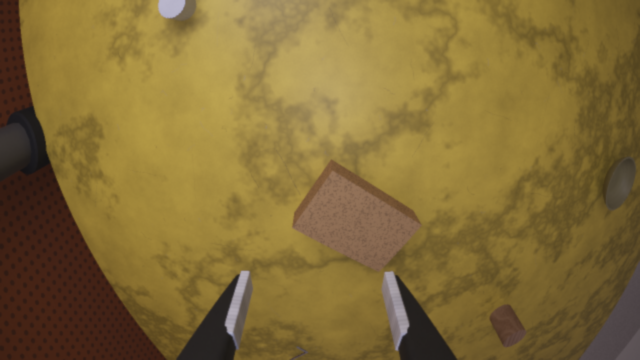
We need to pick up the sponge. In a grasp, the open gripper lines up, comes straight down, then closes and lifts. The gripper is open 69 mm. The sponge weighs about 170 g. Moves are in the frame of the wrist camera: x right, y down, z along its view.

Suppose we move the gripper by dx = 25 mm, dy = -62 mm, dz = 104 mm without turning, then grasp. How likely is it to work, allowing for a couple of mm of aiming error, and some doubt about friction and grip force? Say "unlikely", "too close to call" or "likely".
unlikely
